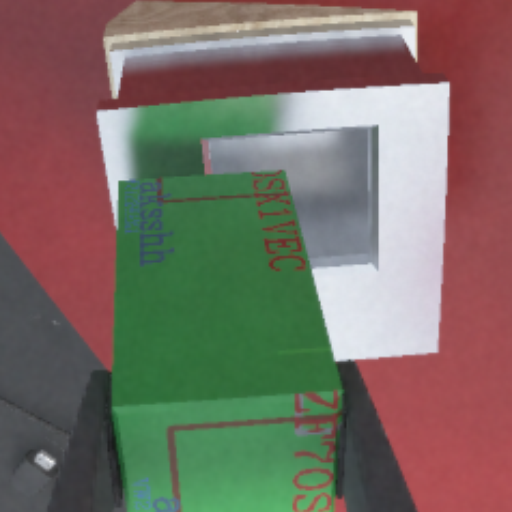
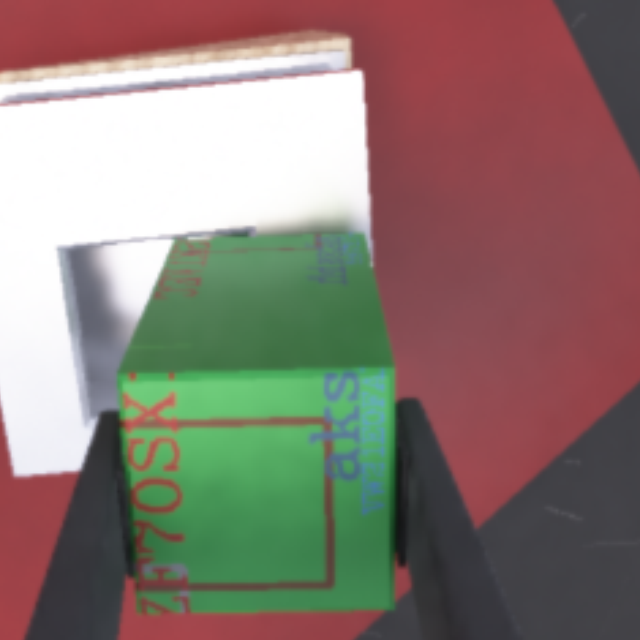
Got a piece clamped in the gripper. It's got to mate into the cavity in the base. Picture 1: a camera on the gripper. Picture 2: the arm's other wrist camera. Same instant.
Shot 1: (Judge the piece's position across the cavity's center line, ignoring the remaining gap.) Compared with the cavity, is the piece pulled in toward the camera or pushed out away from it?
Pushed out
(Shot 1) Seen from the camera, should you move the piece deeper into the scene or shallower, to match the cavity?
Shallower
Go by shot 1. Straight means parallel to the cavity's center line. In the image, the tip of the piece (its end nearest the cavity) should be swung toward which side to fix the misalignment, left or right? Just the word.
right
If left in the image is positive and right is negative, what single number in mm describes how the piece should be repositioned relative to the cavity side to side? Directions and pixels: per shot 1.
-20.8 mm
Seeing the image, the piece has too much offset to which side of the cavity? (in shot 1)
The left
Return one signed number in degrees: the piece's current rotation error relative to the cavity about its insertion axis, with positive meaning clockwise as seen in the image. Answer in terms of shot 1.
3
